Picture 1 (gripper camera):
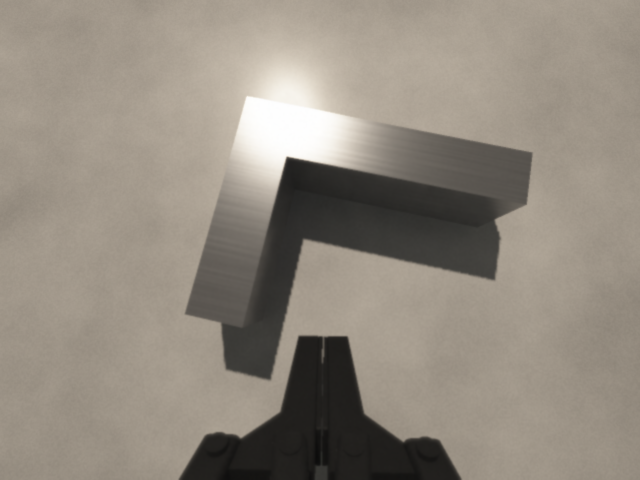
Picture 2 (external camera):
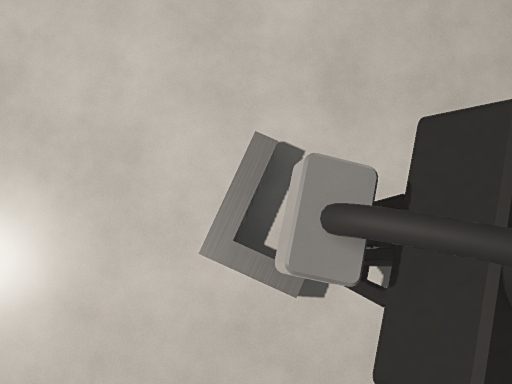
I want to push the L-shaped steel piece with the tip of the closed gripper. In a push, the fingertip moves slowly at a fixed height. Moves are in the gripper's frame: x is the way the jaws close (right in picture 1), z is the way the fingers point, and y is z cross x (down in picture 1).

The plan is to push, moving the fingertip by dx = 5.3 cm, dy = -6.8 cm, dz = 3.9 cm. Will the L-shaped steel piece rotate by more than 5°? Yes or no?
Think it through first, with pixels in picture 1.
The push goes from (323, 351) to (468, 133).
In picture 1, it goes mostly up.
The center of mass is at (329, 194).
The push's line passes right of the center of mass.
Pushing up, right of the center of mass, turns it counterclockwise.
Answer: Yes
